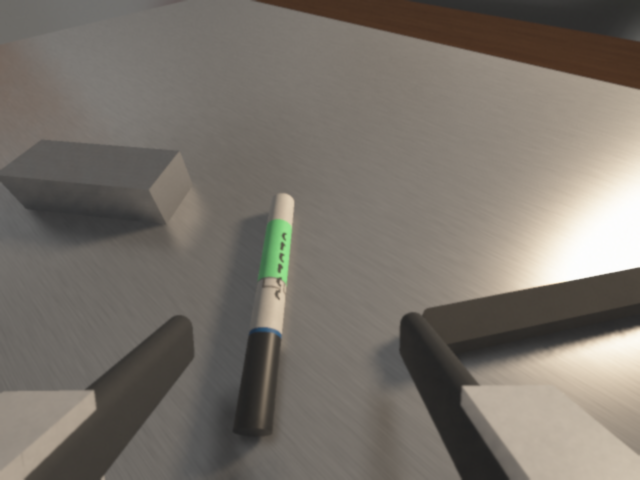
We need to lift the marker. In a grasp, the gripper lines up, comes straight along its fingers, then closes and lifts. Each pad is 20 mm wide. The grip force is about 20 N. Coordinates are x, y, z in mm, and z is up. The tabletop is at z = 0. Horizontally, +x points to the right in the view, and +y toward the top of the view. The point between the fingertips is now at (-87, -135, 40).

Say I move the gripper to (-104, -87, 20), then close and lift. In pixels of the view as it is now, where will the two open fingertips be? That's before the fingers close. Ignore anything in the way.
(197, 270) and (344, 268)

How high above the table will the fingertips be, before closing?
20 mm

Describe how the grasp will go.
It slips out of the fingers as they lift.

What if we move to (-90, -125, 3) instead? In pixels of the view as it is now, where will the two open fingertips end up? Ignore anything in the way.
(216, 353) and (375, 351)

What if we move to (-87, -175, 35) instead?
(168, 465) and (416, 462)

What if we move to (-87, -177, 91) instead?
(52, 434) and (482, 429)

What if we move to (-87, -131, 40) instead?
(198, 328) and (396, 326)

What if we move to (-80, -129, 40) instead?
(216, 323) and (413, 321)

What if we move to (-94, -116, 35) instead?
(193, 301) and (372, 299)
